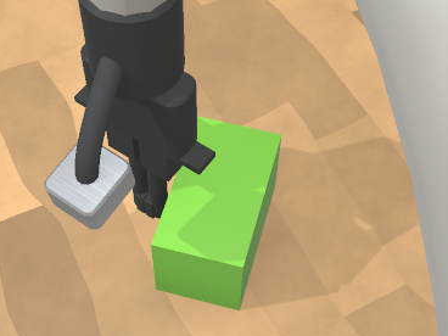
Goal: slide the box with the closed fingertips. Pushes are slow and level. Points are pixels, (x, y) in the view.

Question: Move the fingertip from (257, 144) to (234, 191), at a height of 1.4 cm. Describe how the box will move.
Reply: It slides along with almost no turn.

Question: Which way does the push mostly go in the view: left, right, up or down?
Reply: down
